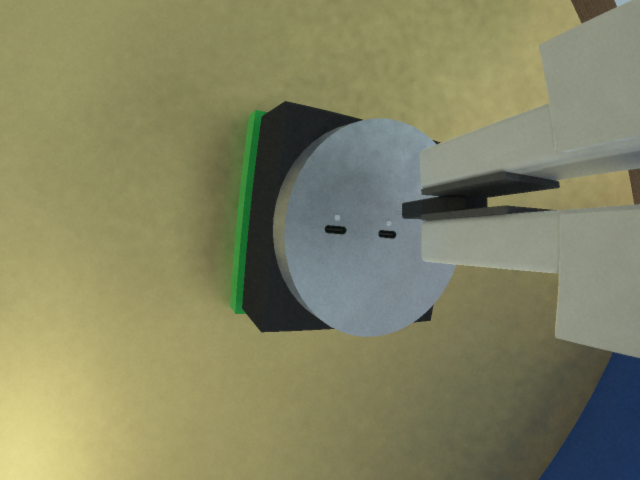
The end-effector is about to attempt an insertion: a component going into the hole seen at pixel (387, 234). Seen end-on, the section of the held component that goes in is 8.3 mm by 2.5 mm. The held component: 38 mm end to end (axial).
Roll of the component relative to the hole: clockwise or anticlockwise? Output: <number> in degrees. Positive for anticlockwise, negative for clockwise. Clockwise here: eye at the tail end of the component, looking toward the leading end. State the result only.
4
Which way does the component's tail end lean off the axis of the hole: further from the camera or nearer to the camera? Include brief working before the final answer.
Leading end at (405, 212)
30 mm back along its center line: (459, 205)
If it were straight, that would be at (469, 219)
The difference has a component of 10.6 px nearer to the camera
At about 2.22 px/mm, that's 10.6 / 2.22 = 4.8 mm
Its tail end leans asin(4.8 / 30) = 9° that way, so its leading end points further from the camera
Answer: Nearer
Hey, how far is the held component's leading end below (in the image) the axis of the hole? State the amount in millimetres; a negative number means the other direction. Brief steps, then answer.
Leading end at (405, 212), hole at (387, 234)
Gap along the axis ≈ 7.8 mm
Pushed straight in, it lands at (392, 211)
Its miss has a component of 23.4 px toward the top of the picture
Scale that way ≈ 2.66 px/mm
Offset = 23.4 / 2.66 = 8.8 mm
Answer: -8.8
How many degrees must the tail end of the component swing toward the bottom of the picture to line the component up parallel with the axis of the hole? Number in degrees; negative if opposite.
6
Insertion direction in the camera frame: [-0.44, -0.13, 0.89]
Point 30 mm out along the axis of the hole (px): (444, 245)
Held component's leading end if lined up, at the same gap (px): (400, 236)
